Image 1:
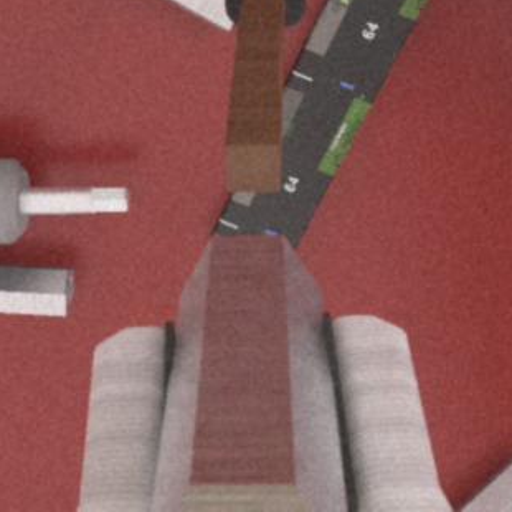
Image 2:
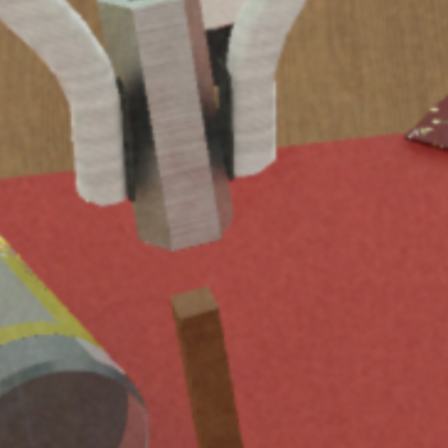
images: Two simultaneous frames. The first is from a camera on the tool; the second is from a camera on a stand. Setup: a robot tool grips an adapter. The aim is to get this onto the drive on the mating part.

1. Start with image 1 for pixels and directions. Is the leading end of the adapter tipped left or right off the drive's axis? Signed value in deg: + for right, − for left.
-1

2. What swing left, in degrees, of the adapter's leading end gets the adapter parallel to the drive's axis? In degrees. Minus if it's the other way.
-1

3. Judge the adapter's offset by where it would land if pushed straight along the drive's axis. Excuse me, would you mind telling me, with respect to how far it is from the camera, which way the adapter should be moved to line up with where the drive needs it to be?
Nearer the camera

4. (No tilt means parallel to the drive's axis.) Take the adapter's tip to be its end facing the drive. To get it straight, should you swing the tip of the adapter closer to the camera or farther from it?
closer

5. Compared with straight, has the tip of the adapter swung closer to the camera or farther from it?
farther
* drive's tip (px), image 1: (252, 169)
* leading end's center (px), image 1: (250, 291)
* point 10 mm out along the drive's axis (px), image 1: (249, 219)
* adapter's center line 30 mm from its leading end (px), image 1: (248, 483)
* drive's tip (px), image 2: (194, 302)
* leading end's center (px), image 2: (187, 230)
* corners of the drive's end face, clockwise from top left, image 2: (169, 297), (208, 285), (219, 307), (180, 319)
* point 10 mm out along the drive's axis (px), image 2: (184, 251)
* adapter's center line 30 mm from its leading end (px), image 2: (156, 45)
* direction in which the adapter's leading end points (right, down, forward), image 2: [0.09, 0.91, 0.40]
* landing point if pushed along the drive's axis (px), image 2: (202, 317)
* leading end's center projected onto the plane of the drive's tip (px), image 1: (256, 200)

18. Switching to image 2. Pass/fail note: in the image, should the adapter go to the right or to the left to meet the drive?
To the left

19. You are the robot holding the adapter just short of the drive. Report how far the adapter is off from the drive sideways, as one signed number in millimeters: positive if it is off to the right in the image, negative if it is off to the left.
+0.9 mm
